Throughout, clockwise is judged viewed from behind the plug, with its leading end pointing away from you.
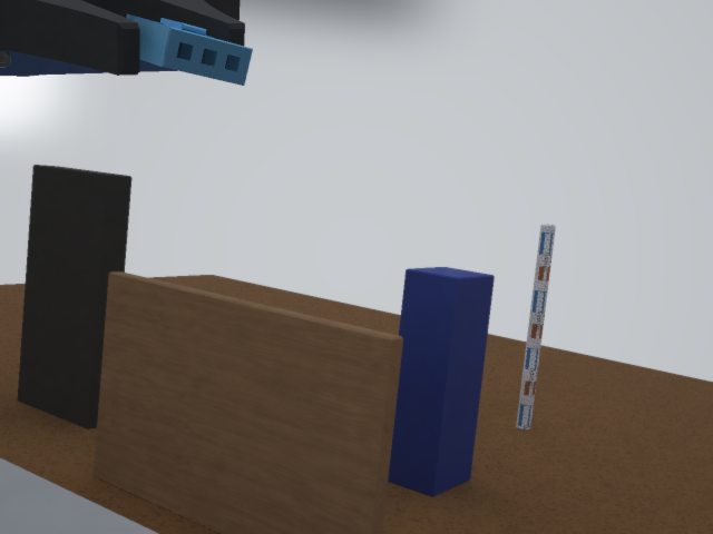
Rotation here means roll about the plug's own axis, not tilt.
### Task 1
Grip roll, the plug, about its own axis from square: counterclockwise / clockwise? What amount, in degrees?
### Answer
Counterclockwise, 13°
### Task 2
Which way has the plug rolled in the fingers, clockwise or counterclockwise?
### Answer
Counterclockwise
